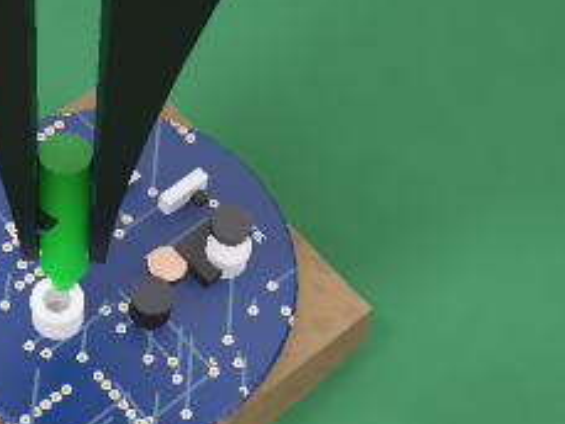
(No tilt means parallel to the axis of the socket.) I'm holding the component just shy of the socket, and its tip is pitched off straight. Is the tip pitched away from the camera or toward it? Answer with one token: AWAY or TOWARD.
TOWARD
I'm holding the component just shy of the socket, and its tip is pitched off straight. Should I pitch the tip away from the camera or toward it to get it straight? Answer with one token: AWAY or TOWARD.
AWAY
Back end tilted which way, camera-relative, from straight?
Away from the camera.
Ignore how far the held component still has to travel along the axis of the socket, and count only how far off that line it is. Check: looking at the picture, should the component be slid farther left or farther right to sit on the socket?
Farther left
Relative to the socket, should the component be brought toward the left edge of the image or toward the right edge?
It should be brought toward the left edge.
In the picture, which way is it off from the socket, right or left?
right
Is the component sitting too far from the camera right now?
Yes
